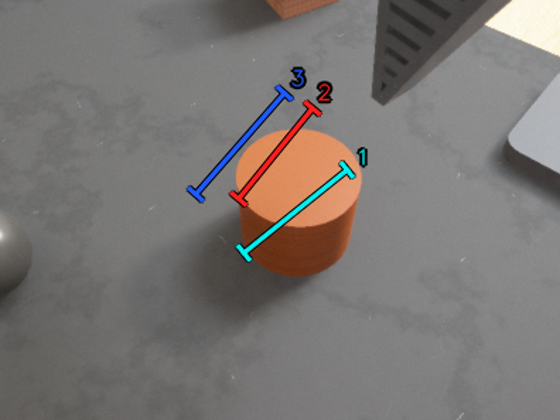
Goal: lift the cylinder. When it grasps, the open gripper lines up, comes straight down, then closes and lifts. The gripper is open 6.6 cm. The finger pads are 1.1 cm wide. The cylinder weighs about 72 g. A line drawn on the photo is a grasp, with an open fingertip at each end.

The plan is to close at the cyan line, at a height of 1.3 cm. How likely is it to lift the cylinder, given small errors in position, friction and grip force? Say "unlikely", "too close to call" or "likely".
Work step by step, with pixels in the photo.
Open fingertips: [243, 252] and [347, 169]
Way in: clear.
The fingers overlap it by 2.7 cm from their tips.
Width at the pads: 5.0 cm
Once gripped, the pads press on it head-on.
Weight: about 72 g
Center of mass: [297, 203], 0.1 cm horizontally from the middle of where it's gripped
The pads can hold that.
Answer: likely
